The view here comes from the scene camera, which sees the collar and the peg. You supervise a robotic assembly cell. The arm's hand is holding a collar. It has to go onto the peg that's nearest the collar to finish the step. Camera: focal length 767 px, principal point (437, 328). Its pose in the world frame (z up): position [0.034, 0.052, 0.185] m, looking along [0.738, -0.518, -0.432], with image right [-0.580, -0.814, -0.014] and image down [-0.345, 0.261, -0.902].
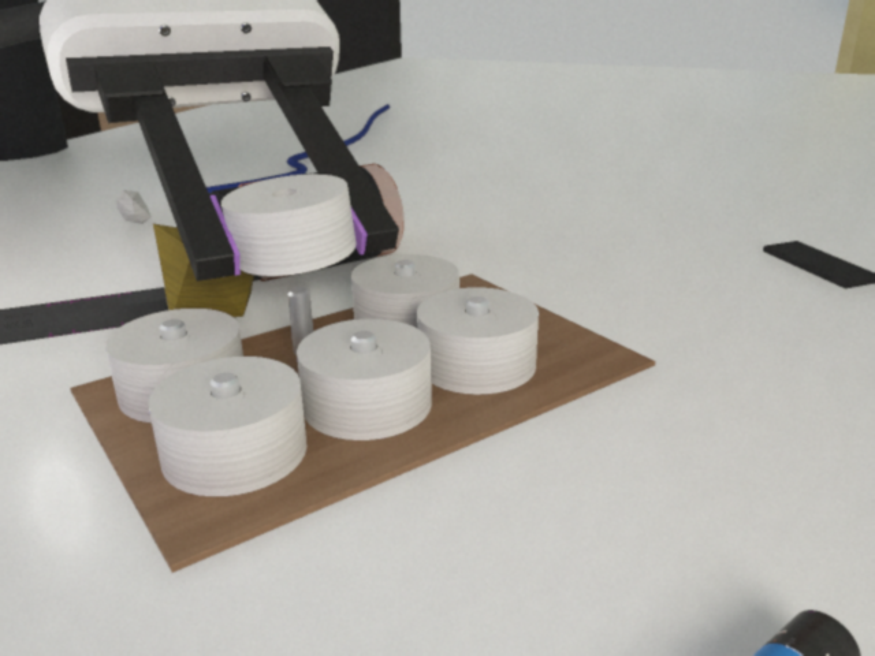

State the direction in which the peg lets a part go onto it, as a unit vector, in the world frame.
[0.00, 0.00, -1.00]
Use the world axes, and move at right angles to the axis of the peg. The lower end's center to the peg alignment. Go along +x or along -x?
+x
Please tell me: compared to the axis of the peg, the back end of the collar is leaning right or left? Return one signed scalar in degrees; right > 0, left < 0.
-5
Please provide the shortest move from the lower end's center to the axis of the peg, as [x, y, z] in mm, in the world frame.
[1.5, -0.1, 0.0]
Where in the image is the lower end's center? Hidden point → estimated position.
(296, 251)
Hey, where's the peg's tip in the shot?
(298, 290)
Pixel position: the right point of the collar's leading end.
(355, 242)
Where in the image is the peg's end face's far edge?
(298, 286)
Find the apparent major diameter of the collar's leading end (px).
122 px
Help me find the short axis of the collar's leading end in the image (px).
41 px
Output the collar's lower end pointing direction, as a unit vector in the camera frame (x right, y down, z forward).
[0.09, 0.89, 0.45]
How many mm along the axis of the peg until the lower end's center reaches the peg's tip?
15.2 mm
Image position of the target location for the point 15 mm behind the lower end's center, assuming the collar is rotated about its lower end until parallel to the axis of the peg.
(292, 210)
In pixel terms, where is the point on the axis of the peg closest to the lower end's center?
(294, 250)
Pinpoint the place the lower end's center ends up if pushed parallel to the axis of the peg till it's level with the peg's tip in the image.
(300, 291)
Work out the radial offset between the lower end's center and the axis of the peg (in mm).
1.5 mm
